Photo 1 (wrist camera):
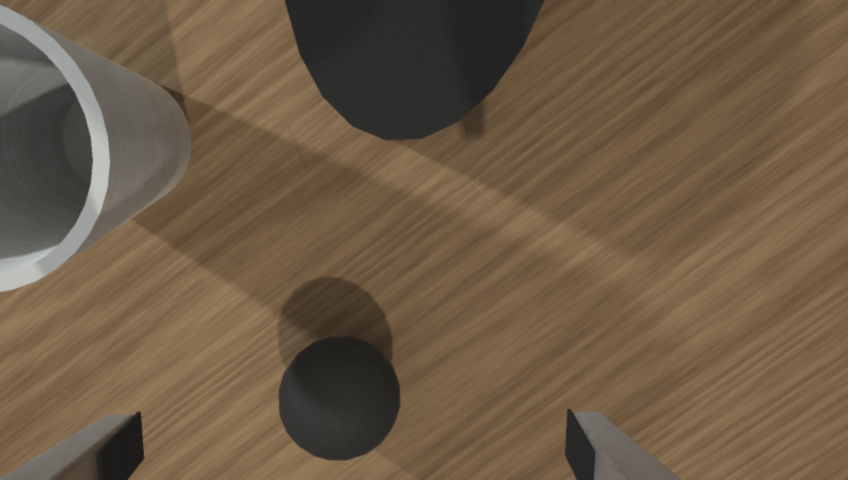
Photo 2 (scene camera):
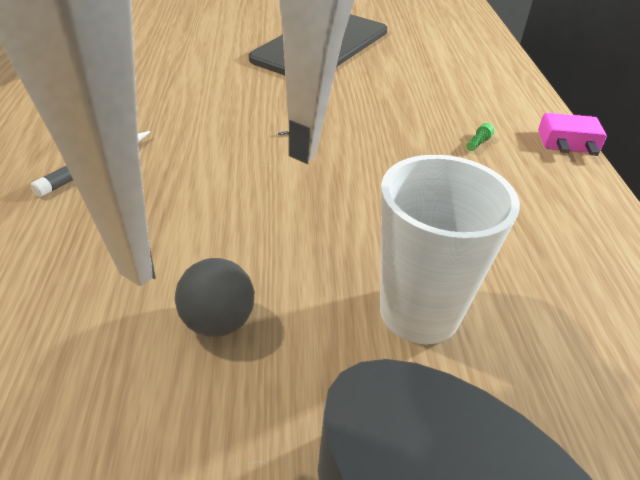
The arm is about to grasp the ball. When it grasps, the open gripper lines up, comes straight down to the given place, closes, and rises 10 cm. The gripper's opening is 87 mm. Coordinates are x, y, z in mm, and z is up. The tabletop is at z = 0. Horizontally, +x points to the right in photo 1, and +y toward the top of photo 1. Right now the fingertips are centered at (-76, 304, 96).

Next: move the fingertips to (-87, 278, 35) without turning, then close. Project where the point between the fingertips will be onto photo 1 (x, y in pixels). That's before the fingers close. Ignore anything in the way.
(336, 421)

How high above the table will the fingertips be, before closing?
35 mm

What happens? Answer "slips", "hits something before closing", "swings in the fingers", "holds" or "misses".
slips
